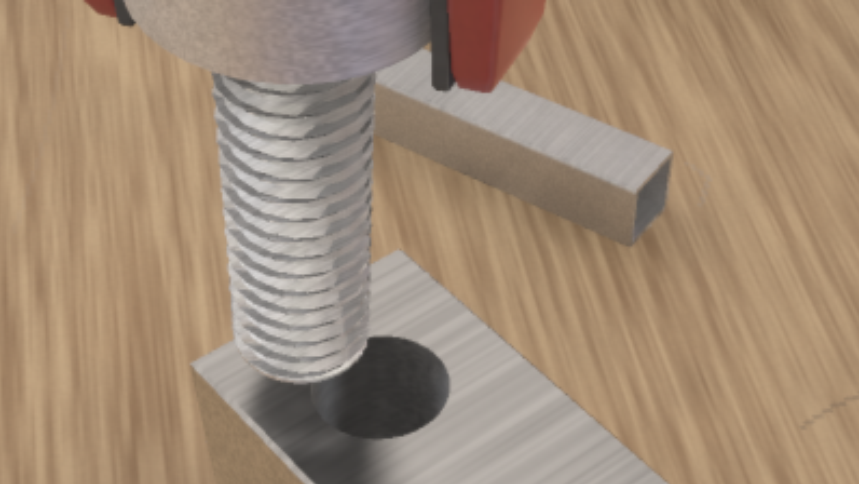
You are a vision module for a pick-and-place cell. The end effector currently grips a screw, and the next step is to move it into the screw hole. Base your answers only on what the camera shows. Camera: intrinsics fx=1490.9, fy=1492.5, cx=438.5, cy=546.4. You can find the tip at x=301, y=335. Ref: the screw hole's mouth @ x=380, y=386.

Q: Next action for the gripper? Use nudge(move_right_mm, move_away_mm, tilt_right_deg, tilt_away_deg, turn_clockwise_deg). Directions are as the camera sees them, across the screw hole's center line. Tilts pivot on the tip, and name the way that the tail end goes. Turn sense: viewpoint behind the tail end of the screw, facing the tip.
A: nudge(6.4, -3.3, -4, 2, 0)
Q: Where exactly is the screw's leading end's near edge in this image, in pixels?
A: x=305, y=385
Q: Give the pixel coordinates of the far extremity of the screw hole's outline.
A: x=374, y=336
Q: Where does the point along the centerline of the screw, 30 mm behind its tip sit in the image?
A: x=293, y=40
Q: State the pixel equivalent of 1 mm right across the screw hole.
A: 11.4
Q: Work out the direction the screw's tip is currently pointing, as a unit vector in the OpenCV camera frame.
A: [-0.06, 0.57, 0.82]
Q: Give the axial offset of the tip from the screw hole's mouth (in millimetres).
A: 3.8 mm
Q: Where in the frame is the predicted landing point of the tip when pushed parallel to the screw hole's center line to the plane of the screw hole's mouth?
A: x=305, y=366
